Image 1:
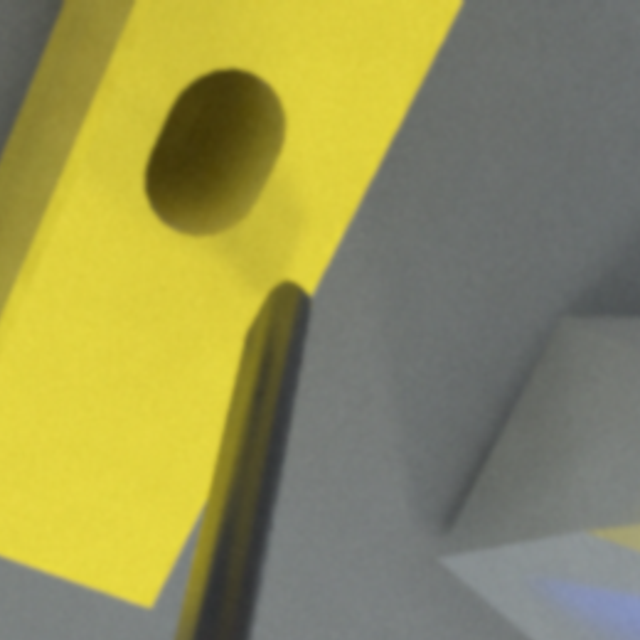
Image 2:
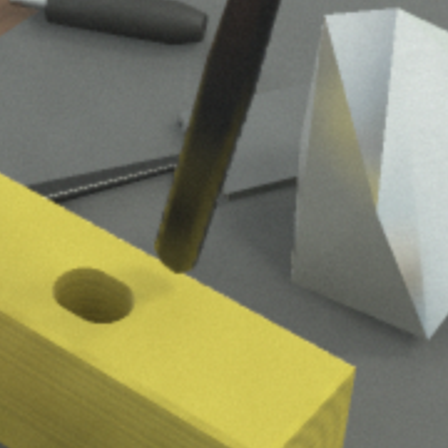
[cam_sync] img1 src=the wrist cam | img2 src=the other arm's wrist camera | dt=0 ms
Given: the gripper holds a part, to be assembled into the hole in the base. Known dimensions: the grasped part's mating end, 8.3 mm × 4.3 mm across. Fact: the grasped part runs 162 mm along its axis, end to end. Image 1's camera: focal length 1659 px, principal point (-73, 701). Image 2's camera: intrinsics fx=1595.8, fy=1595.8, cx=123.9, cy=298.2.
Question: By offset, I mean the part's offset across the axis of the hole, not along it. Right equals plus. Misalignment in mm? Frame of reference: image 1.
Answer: 6.3 mm
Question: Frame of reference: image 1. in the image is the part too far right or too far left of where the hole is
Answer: too far right
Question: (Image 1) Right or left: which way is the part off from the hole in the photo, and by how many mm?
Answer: Right, 6.3 mm
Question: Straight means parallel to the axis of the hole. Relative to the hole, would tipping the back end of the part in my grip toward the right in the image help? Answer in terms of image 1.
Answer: Yes
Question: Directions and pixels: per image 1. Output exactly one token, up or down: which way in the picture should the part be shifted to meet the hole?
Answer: up
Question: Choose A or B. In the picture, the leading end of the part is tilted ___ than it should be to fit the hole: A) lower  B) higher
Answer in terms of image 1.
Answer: B
